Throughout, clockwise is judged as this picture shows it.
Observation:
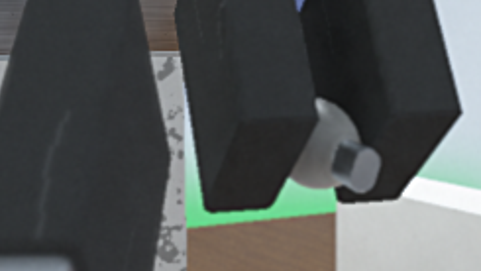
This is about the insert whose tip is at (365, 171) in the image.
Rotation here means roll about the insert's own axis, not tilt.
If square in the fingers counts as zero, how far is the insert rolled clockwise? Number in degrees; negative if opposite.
17
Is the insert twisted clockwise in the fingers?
yes
